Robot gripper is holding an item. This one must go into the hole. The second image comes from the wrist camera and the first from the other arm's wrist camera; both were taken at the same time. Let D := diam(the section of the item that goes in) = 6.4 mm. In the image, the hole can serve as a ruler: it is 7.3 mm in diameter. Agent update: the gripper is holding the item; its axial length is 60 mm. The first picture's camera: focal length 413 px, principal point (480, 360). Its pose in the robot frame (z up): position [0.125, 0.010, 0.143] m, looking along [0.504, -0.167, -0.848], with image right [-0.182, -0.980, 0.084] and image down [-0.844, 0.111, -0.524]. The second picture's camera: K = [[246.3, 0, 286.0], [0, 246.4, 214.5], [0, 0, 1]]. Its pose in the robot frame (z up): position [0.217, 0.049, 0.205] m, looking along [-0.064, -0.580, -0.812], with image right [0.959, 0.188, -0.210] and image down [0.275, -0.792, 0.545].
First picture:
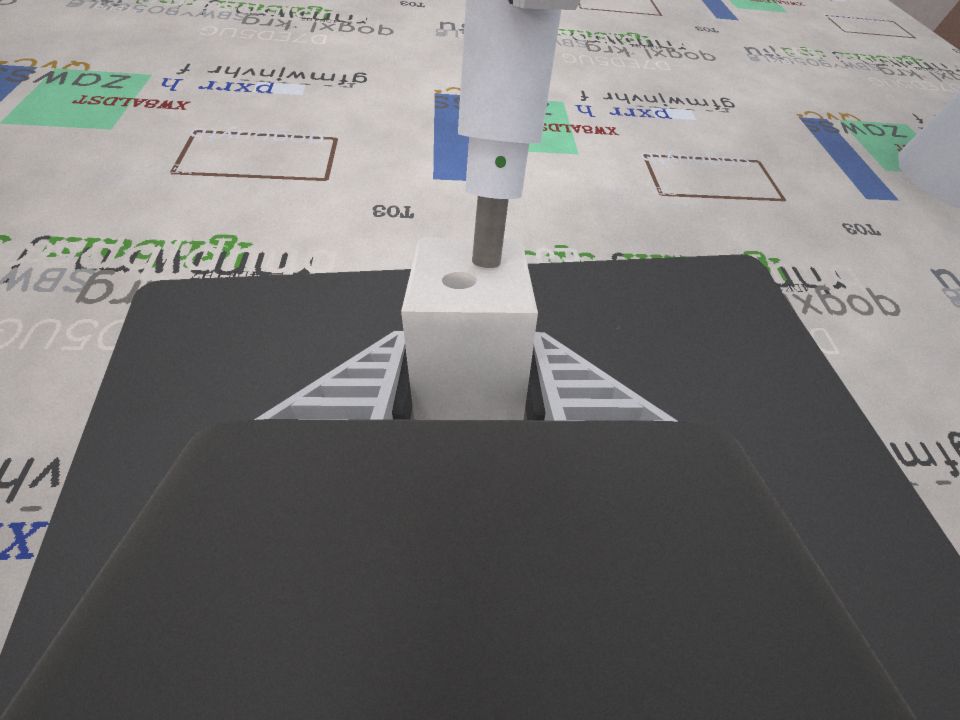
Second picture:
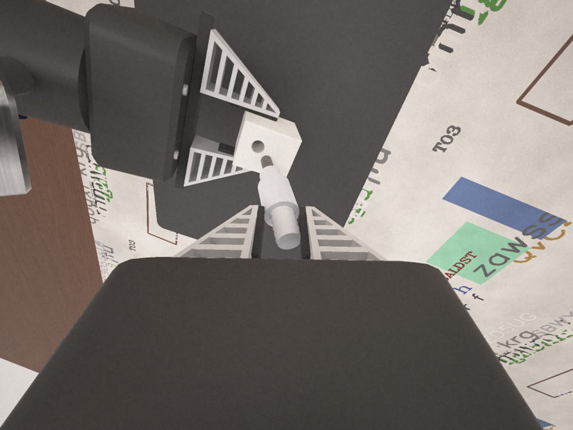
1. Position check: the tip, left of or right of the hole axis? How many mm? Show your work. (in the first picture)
Tip at (486, 263), hole at (459, 280)
Gap along the axis ≈ 0.6 mm
Pushed straight in, it lands at (486, 265)
Its miss has a component of 26.5 px right
Scale that way ≈ 4.66 px/mm
Offset = 26.5 / 4.66 = 5.7 mm
Final answer: right, 5.7 mm

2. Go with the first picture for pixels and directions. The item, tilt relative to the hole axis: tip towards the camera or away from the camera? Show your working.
If it were straight, the item would be seen about 63° from end-on
It's seen about 72° from end-on
Its back end leans 72 - 63 = 9° away from the camera, so its tip points towards the camera
Final answer: towards

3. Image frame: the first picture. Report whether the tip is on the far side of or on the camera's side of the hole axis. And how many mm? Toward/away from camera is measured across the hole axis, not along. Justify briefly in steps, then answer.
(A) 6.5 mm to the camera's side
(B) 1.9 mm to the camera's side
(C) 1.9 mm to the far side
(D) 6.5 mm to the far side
The first picture: tip at (486, 263), hole at (459, 280)
The second picture: tip at (266, 160), hole at (258, 146)
Let g be the gap along the axis, d the offset away from the first picture's camera, and s the offset to the right in the first picture
s ≈ 5.7 mm
In the first picture it looks 3.6 mm out along the axis: 0.87 g + 0.49 d - 0.02 s = 3.6
In the second picture it looks 4.2 mm across the axis (right is positive): 0.94 d - 0.34 s = 4.2
Solving: g = 0.6 mm, d = 6.5 mm
Final answer: D

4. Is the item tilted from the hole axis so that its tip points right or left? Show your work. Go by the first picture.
Tip at (486, 263)
30 mm back along its center line: (503, 103)
If it were straight, that would be at (491, 104)
The difference has a component of 12.6 px right
At about 5.62 px/mm, that's 12.6 / 5.62 = 2.2 mm
Its back end leans asin(2.2 / 30) = 4° that way, so its tip points left
Final answer: left
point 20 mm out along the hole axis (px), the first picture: (458, 180)
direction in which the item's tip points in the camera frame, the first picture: [-0.10, 0.85, 0.52]
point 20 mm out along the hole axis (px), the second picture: (258, 162)
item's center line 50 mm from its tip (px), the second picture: (284, 223)
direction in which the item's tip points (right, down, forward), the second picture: [-0.21, -0.69, 0.69]
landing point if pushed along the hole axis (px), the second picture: (266, 159)

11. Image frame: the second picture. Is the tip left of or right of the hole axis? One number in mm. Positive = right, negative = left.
+4.0
